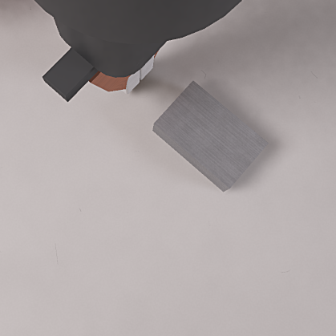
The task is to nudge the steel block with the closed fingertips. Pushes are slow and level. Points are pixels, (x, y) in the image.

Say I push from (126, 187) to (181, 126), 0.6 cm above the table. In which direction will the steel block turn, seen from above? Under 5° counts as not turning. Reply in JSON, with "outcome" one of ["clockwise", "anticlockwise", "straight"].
{"outcome": "clockwise"}
